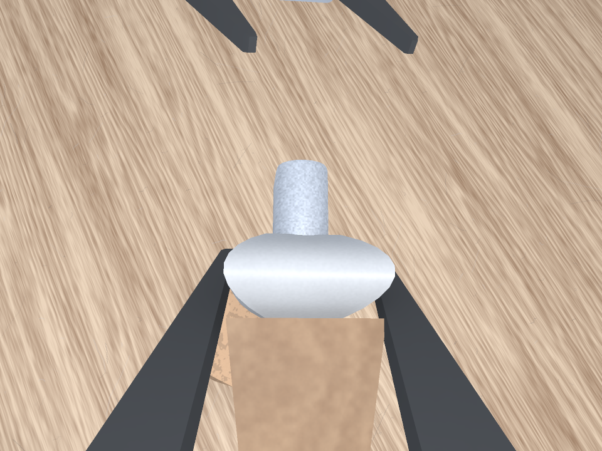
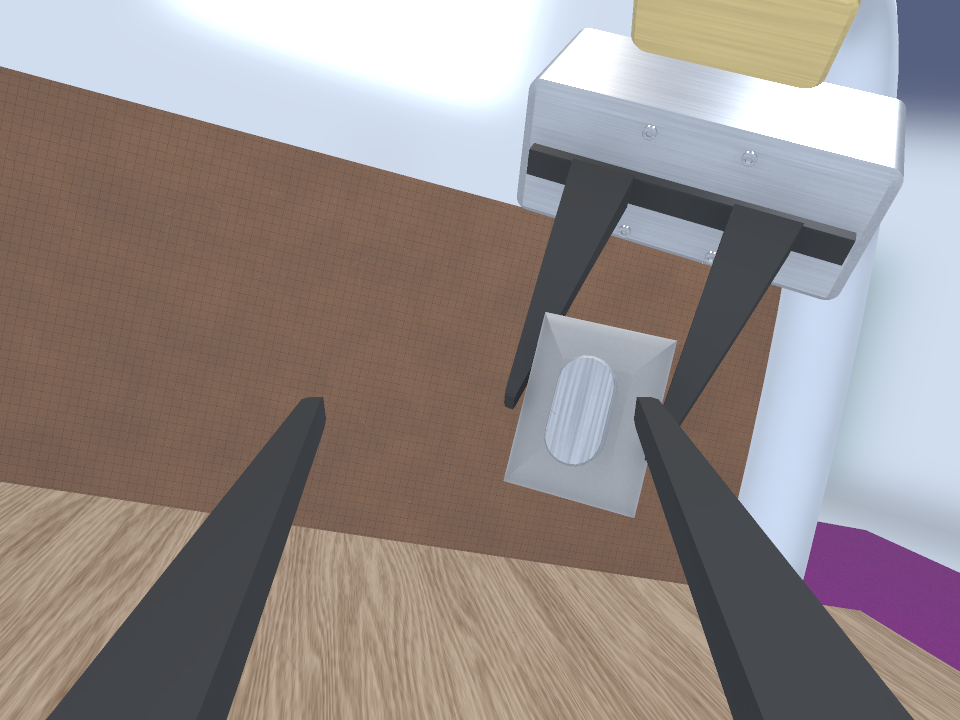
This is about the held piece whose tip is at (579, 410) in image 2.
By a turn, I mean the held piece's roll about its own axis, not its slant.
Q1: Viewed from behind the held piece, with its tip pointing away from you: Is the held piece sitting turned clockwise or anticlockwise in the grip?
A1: clockwise
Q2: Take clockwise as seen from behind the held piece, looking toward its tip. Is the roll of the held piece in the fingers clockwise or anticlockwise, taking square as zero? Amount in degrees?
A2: clockwise, 6.4 degrees
